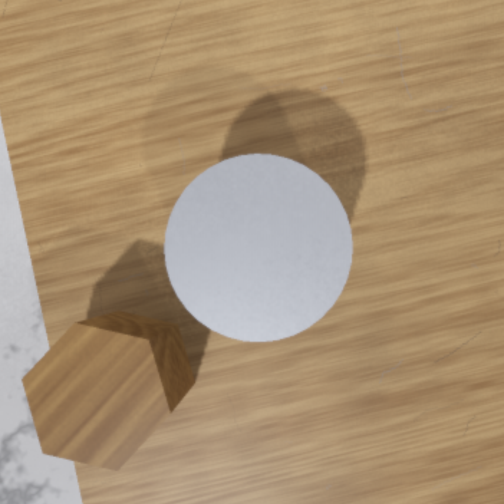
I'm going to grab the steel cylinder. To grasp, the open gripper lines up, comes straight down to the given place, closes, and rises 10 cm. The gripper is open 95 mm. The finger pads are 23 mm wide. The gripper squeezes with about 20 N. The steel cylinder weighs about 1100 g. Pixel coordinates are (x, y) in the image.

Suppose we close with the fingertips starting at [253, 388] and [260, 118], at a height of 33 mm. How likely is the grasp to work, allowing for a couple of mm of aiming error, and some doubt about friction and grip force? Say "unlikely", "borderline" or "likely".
likely
